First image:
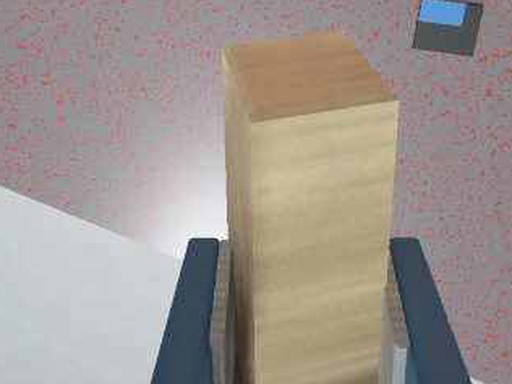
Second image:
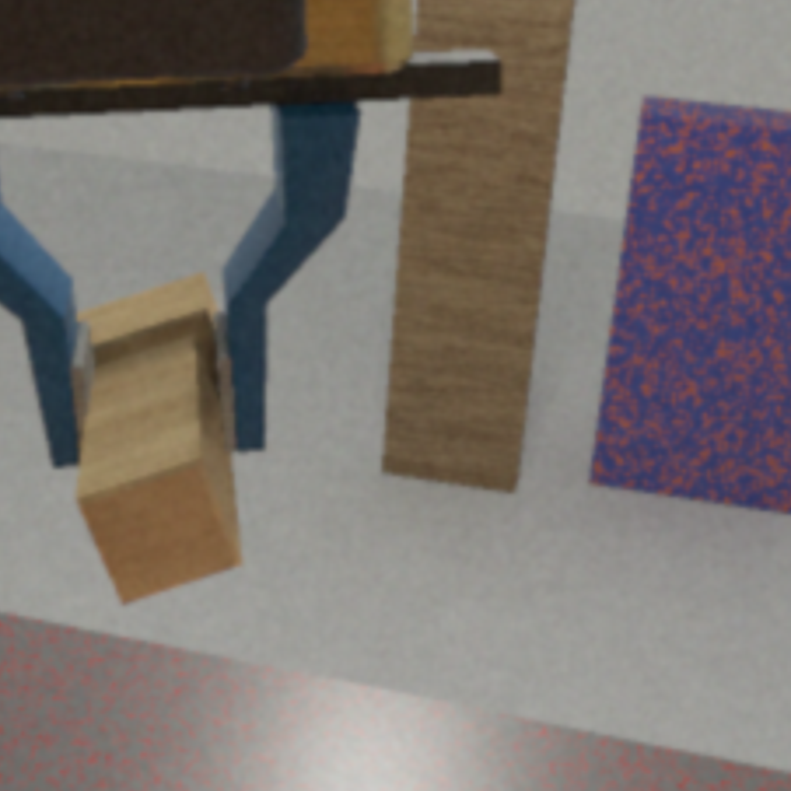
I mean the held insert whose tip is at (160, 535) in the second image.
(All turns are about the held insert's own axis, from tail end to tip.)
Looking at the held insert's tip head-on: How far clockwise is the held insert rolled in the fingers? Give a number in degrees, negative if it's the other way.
-15

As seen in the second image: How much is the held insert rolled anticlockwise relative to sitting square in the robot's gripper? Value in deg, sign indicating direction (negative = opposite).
+15
